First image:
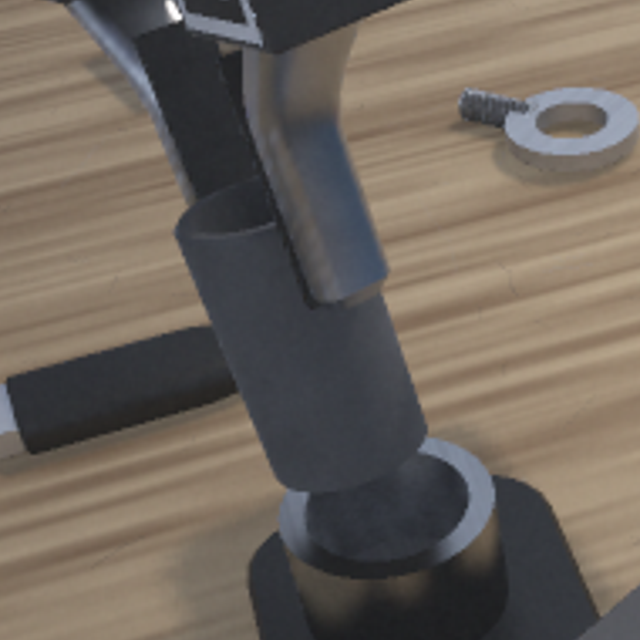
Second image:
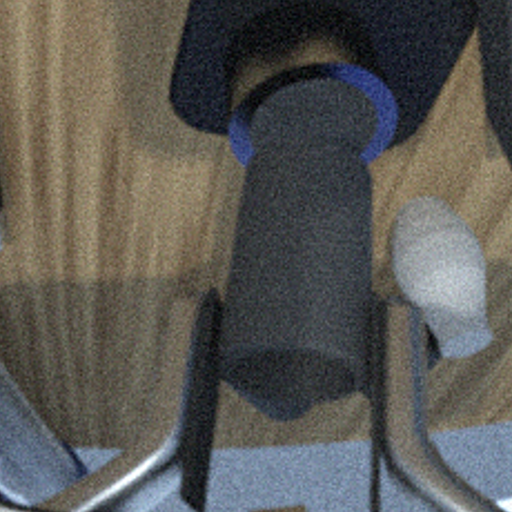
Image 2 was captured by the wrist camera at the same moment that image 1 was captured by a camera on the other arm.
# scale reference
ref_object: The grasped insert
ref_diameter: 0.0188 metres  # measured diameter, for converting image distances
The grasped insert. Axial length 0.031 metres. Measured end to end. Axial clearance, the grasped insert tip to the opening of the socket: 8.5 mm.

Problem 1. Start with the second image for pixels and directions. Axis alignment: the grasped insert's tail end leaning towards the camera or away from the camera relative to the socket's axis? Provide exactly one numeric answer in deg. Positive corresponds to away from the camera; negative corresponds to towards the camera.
0
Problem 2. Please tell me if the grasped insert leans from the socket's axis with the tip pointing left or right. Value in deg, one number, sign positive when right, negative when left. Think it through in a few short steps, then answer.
Tip at (308, 181)
30 mm back along its center line: (293, 369)
If it were straight, that would be at (349, 363)
The difference has a component of 56.3 px left
At about 8.28 px/mm, that's 56.3 / 8.28 = 6.8 mm
Its tail end leans asin(6.8 / 30) = 13° that way, so its tip points right
Answer: 13
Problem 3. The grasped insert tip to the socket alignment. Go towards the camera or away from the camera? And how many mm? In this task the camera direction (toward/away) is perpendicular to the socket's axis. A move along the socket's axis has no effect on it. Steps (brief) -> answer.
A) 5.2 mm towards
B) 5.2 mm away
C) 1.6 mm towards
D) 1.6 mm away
The second image: tip at (308, 181), socket at (314, 129)
The first image: tip at (350, 448), socket at (387, 503)
Let g be the gap along the axis, d the offset away from the second image's camera, and s the offset to the right in the second image
s ≈ -2.5 mm
In the second image it looks 7.1 mm out along the axis: 0.71 g + 0.71 d + 0.01 s = 7.1
In the first image it looks 7.3 mm out along the axis: 0.76 g - 0.33 d - 0.56 s = 7.3
Solving: g = 8.5 mm, d = 1.6 mm
Answer: C
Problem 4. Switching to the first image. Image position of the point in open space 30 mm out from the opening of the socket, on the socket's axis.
(341, 297)
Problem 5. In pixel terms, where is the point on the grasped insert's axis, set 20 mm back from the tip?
(292, 295)
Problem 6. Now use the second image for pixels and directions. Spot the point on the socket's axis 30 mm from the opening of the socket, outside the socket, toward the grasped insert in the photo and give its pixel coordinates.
(353, 293)
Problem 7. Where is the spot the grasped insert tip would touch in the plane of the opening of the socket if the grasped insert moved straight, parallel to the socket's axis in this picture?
(300, 140)
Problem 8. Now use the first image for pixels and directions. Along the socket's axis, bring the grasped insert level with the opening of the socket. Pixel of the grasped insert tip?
(363, 501)
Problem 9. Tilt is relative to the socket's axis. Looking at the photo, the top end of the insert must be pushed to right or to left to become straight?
right
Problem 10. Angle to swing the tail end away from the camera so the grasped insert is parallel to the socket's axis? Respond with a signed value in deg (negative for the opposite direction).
-11
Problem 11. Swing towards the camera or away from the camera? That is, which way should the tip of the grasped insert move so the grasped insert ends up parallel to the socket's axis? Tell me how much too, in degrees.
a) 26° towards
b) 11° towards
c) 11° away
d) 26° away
c
